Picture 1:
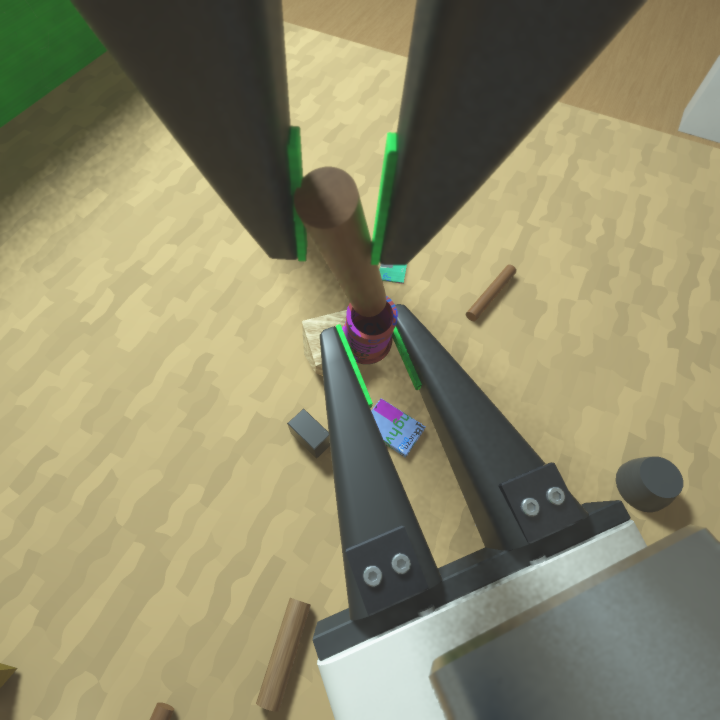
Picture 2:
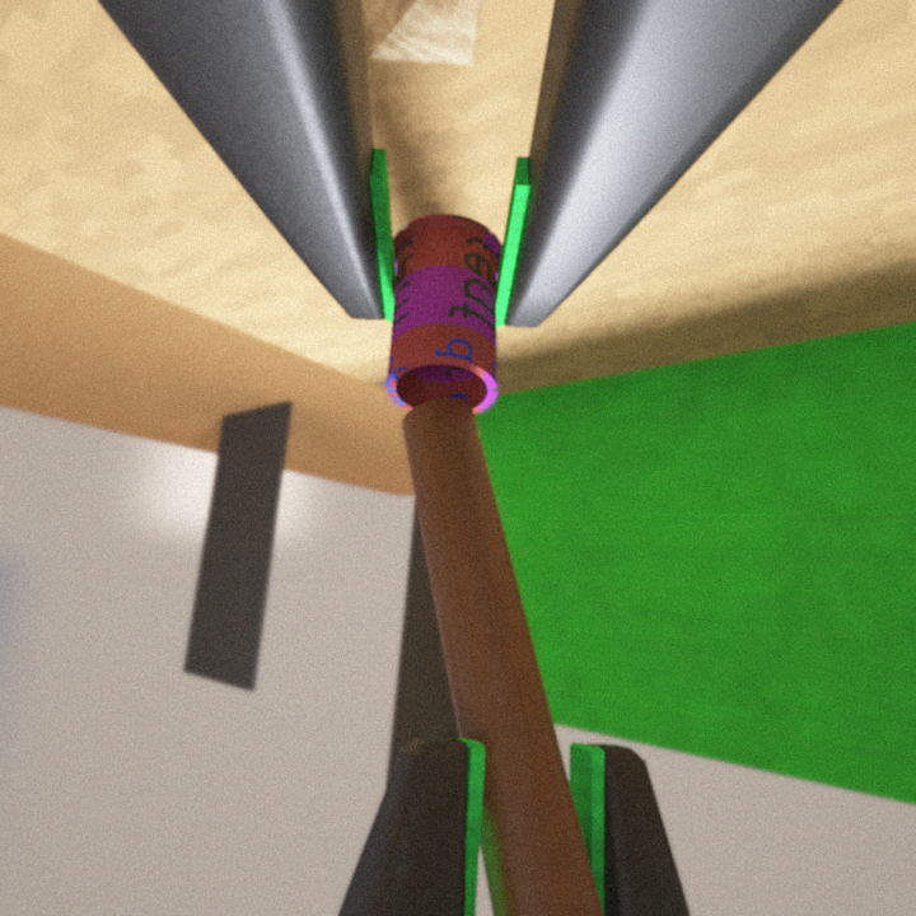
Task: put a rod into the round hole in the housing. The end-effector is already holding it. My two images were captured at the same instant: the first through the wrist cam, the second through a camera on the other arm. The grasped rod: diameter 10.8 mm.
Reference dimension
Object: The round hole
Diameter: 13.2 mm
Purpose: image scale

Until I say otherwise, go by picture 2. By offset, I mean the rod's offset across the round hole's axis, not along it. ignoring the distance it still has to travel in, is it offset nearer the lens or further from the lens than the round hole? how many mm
further from the lens, 4.3 mm
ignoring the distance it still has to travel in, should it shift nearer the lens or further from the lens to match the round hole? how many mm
nearer the lens, 4.3 mm
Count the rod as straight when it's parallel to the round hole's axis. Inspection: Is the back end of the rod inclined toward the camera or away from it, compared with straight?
The back end is inclined 3° toward the camera.
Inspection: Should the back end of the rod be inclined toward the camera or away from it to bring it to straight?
The back end should be inclined 3° away from the camera.
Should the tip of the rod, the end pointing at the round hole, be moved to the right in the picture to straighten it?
Yes
